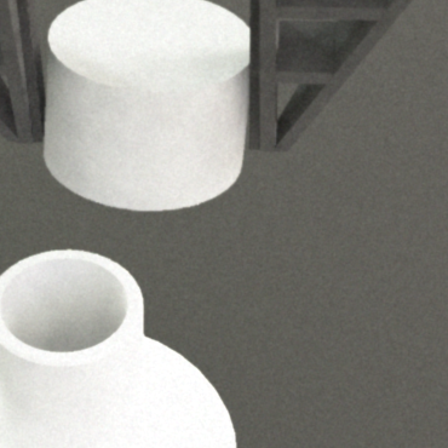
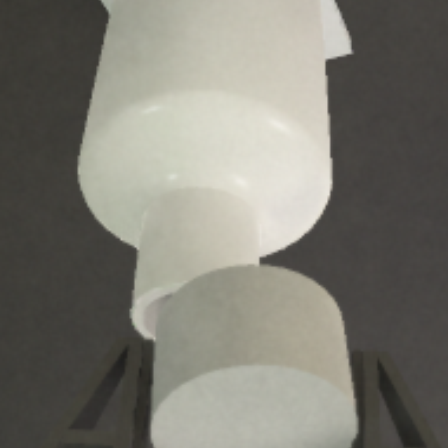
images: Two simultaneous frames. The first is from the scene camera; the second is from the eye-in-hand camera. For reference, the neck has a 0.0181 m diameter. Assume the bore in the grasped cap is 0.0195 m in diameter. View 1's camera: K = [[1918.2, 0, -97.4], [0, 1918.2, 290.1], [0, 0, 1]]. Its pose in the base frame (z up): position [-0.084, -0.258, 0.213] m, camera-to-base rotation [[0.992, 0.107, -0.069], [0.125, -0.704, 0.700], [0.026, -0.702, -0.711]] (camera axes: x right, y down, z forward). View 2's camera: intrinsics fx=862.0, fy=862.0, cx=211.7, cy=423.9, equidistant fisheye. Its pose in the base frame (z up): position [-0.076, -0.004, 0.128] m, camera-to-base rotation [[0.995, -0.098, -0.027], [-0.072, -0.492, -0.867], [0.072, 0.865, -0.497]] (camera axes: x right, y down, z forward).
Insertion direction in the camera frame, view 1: [0.10, 0.68, 0.73]
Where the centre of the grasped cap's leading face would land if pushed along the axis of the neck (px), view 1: (143, 222)
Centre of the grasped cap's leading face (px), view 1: (142, 156)
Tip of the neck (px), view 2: (194, 321)
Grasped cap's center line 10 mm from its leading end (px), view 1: (148, 81)
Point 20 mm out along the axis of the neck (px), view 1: (56, 179)

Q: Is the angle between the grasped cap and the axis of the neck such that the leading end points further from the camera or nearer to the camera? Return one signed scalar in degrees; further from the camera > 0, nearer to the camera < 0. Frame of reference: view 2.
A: 11

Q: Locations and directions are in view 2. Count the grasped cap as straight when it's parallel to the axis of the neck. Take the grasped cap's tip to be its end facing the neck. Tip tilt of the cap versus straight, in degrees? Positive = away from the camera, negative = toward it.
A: +11°
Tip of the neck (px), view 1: (63, 304)

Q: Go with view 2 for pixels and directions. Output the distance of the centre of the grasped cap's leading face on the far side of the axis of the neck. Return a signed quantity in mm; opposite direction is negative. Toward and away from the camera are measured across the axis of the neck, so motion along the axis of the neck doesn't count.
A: -14.3

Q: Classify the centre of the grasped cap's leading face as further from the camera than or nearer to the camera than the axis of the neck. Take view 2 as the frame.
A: Nearer
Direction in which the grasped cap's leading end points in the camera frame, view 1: [0.01, 0.80, 0.60]
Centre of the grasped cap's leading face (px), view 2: (249, 333)
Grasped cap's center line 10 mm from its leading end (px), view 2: (252, 396)

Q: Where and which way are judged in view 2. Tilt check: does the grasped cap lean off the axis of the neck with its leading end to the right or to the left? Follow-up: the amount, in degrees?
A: 3 degrees left

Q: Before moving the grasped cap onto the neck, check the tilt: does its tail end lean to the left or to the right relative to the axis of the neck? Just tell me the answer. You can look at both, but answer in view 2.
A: Right
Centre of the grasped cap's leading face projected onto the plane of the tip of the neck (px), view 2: (251, 263)
